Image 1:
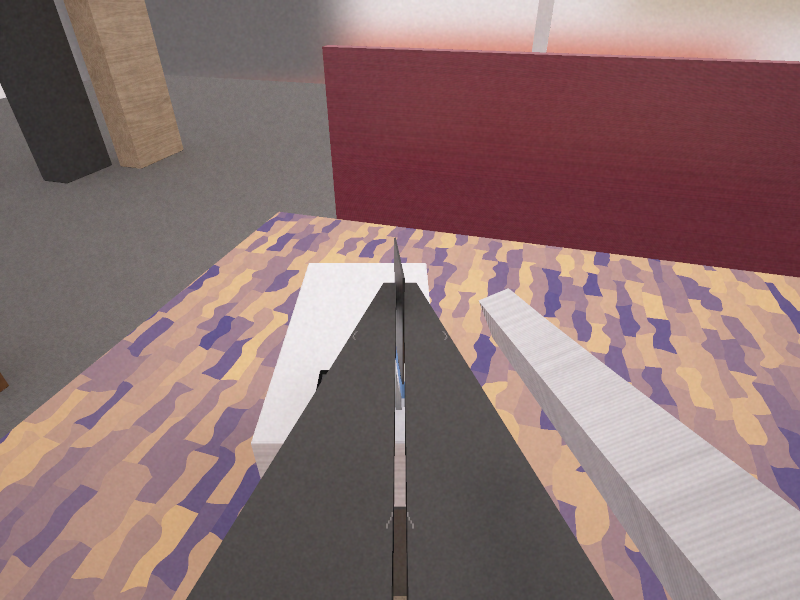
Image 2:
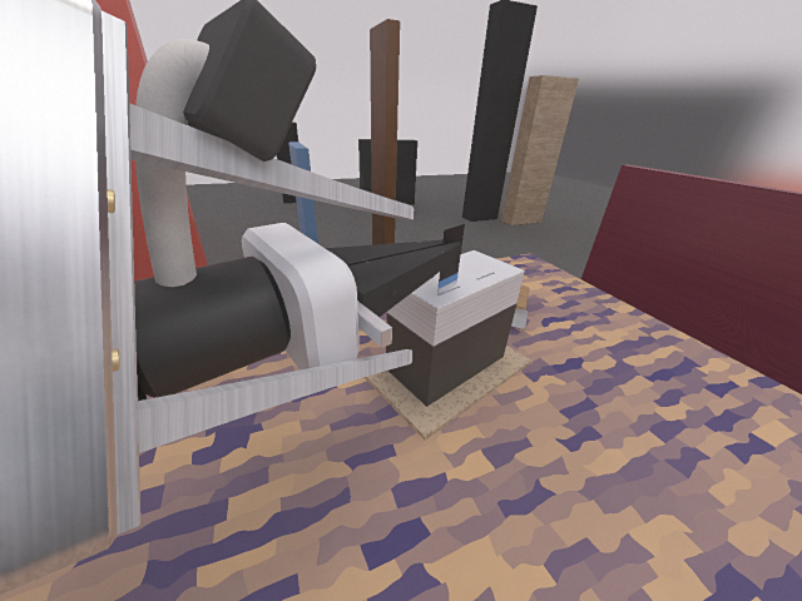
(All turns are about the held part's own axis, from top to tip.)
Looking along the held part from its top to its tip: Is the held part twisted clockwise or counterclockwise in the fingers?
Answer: Counterclockwise
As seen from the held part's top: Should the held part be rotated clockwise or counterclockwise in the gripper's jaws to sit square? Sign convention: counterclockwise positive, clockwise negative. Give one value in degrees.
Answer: -6.2
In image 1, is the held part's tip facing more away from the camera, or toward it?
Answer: Away
